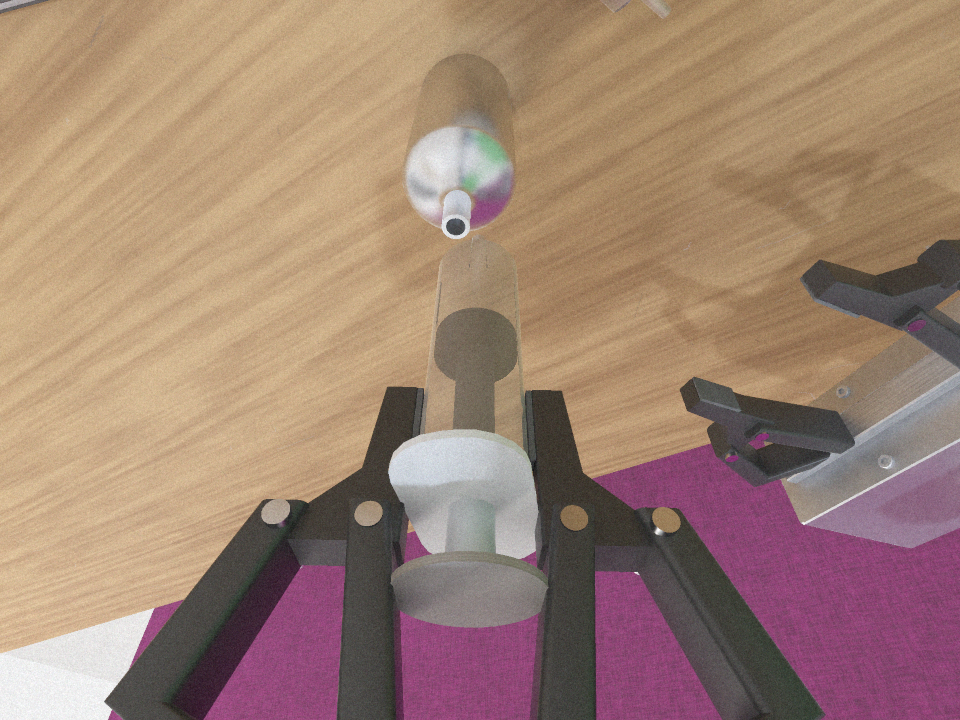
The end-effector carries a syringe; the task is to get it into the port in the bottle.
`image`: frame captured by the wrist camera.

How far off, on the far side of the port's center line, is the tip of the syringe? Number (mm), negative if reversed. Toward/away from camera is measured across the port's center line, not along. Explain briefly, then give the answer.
Tip at (478, 240), port at (455, 226)
Gap along the axis ≈ 5.1 mm
Pushed straight in, it lands at (479, 230)
Its miss has a component of 2.7 px away from the camera
Scale that way ≈ 2.94 px/mm
Offset = 2.7 / 2.94 = 0.9 mm
Answer: 0.9
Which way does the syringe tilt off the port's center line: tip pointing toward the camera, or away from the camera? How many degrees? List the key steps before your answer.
Tip at (478, 240)
50 mm back along its center line: (475, 361)
If it were straight, that would be at (476, 364)
The difference has a component of 3.1 px toward the camera
At about 3.08 px/mm, that's 3.1 / 3.08 = 1.0 mm
Its back end leans asin(1.0 / 50) = 1° that way, so its tip points away from the camera
Answer: away, 1°
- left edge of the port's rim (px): (445, 226)
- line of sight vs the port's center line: 32°
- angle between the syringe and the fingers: 1°
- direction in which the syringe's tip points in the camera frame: [0.01, -0.70, 0.71]
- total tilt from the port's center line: 1°
